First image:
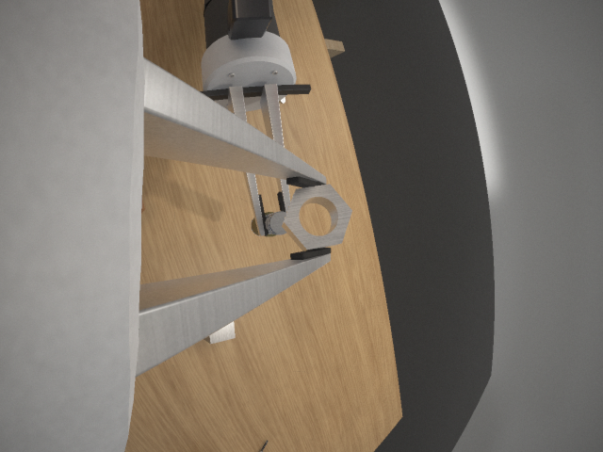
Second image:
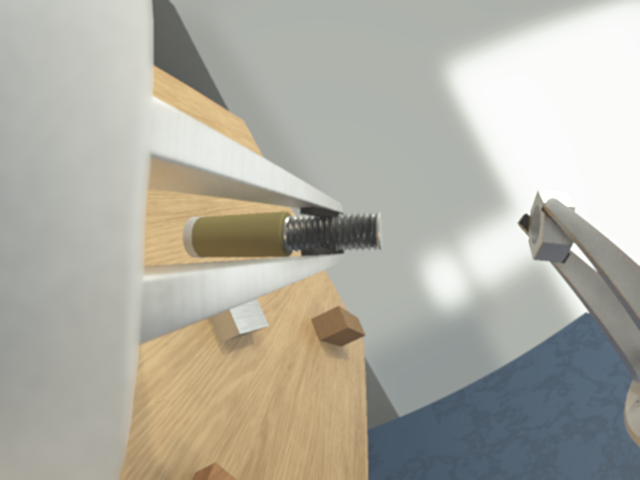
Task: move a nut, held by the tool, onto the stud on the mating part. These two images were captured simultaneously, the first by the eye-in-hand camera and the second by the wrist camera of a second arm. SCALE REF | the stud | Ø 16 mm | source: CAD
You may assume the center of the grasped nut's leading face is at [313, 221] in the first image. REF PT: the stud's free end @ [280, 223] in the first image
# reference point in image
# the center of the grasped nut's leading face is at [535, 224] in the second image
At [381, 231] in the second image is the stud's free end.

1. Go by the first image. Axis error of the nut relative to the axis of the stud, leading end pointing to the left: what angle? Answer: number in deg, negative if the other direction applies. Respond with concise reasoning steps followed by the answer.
Leading end at [313, 221]
10 mm back along its center line: [317, 217]
If it were straight, that would be at [320, 220]
The difference has a component of 3.2 px to the left
At about 2.23 px/mm, that's 3.2 / 2.23 = 1.4 mm
Its tail end leans asin(1.4 / 10) = 8° that way, so its leading end points to the right
=> -8
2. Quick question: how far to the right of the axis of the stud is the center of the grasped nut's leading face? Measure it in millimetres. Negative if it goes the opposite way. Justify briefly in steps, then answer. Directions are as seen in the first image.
Leading end at [313, 221], stud at [280, 223]
Gap along the axis ≈ 66.4 mm
Pushed straight on, it lands at [282, 224]
Its miss has a component of 1.8 px to the right
Scale that way ≈ 1.48 px/mm
Offset = 1.8 / 1.48 = 1.2 mm
=> +1.2
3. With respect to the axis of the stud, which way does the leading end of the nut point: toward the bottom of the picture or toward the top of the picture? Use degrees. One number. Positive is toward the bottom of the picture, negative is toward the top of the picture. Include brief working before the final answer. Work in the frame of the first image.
Leading end at [313, 221]
10 mm back along its center line: [317, 217]
If it were straight, that would be at [320, 220]
The difference has a component of 2.8 px toward the top of the picture
At about 2.35 px/mm, that's 2.8 / 2.35 = 1.2 mm
Its tail end leans asin(1.2 / 10) = 7° that way, so its leading end points toward the bottom of the picture
=> +7
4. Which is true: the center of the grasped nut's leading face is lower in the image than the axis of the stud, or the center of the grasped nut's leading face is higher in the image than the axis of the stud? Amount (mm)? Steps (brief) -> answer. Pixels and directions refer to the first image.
Leading end at [313, 221], stud at [280, 223]
Gap along the axis ≈ 66.4 mm
Pushed straight on, it lands at [282, 224]
Its miss has a component of 1.1 px toward the bottom of the picture
Scale that way ≈ 1.52 px/mm
Offset = 1.1 / 1.52 = 0.7 mm
=> lower, 0.7 mm
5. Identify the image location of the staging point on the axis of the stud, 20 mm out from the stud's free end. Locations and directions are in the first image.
[287, 222]
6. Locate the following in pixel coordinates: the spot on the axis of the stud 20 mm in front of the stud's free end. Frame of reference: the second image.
[430, 229]
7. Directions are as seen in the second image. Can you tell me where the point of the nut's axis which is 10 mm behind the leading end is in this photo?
[557, 226]
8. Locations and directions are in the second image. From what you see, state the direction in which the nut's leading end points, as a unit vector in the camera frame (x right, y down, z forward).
[-0.92, -0.09, 0.38]
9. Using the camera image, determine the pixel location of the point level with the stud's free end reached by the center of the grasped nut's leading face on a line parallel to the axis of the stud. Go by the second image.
[381, 228]
